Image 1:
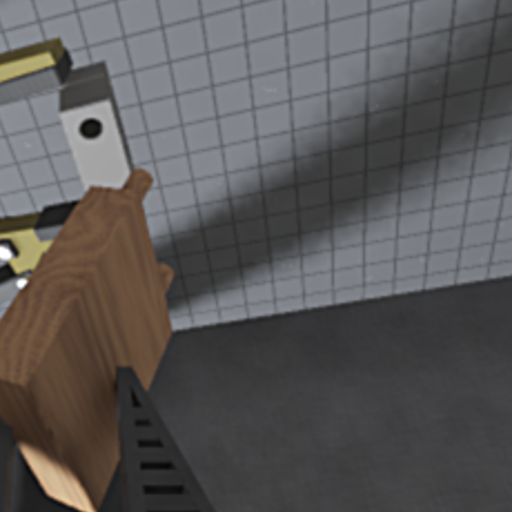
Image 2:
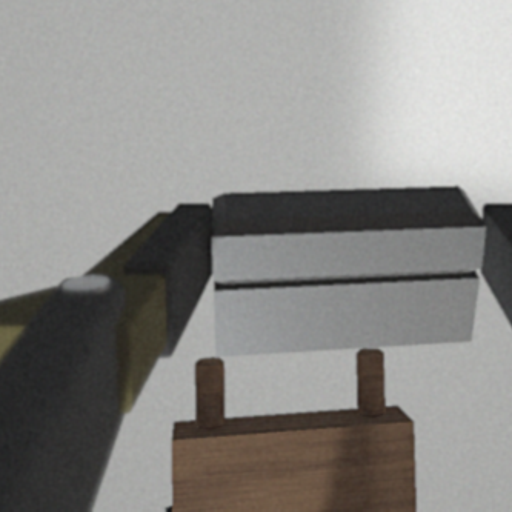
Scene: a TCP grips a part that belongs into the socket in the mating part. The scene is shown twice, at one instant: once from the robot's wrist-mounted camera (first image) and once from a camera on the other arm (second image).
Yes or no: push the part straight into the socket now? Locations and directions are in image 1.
No. Swing the part's tail end 28.0° right and 3.7° to the near side, pivoting on its tip. Move the part 9.4 mm left and 6.5 mm to the near side. Then guide it straight in.
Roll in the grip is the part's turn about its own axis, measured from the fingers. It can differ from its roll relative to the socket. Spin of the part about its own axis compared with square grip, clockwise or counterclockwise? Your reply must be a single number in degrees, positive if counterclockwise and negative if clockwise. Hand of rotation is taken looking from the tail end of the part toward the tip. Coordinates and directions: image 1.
16.8
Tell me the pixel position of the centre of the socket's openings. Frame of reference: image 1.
[107, 179]
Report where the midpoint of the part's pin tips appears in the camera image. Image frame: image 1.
[154, 225]
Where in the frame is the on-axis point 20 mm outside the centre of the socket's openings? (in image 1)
[112, 232]
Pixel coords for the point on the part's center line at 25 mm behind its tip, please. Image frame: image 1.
[111, 308]
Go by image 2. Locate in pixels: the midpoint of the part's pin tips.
[291, 354]
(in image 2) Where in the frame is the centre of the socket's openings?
[341, 327]
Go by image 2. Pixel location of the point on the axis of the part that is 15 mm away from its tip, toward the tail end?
[292, 438]
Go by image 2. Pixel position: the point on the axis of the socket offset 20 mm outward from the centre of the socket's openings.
[336, 419]
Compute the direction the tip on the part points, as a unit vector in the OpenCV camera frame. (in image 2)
[-0.02, -1.00, 0.07]
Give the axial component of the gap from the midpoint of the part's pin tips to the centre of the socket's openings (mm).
12.1
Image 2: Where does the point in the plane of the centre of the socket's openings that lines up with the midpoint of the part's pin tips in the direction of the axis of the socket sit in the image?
[292, 299]
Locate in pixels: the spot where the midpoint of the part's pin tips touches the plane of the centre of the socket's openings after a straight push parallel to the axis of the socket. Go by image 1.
[148, 194]
